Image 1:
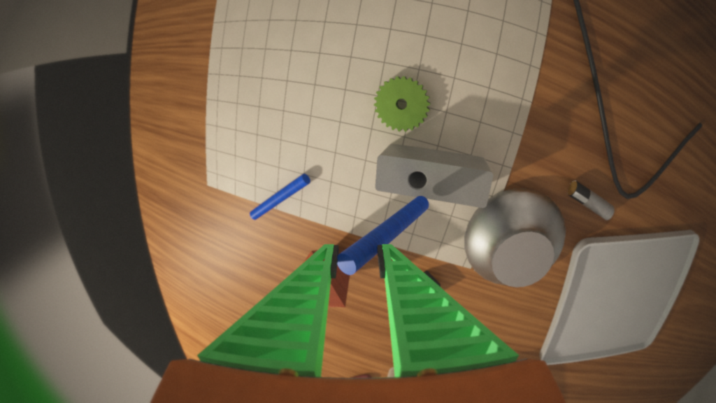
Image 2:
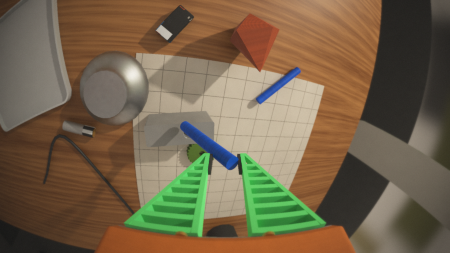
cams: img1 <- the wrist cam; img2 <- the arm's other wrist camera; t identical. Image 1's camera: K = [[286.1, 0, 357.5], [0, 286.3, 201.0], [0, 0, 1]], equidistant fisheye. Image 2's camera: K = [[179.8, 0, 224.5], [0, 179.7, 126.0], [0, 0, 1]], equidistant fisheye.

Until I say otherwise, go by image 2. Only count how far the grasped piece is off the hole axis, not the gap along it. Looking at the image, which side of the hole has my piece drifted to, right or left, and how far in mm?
Left, 3 mm
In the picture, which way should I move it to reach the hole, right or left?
right
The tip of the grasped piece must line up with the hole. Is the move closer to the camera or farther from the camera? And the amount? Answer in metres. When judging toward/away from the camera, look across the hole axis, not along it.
0.013 m farther
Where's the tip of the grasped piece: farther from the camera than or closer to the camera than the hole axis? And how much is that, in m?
0.013 m closer
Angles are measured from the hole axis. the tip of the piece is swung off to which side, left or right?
left
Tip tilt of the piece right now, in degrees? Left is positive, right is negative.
+19°
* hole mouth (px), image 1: (417, 180)
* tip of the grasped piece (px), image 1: (421, 203)
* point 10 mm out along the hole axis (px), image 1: (416, 185)
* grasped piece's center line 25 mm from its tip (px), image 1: (404, 217)
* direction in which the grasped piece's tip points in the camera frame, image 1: [0.58, -0.32, 0.75]
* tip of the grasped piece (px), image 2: (184, 126)
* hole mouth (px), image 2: (189, 133)
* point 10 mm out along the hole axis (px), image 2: (190, 136)
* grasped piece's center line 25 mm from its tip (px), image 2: (195, 134)
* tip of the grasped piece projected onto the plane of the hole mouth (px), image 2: (184, 123)
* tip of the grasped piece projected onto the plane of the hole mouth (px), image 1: (422, 198)
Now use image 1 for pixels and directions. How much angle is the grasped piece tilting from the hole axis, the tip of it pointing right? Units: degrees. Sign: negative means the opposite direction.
18
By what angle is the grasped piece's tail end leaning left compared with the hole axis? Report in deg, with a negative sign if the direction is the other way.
18
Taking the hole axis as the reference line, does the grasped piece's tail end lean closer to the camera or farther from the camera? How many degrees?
3° farther
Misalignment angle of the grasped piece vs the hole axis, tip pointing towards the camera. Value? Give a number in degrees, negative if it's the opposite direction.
3
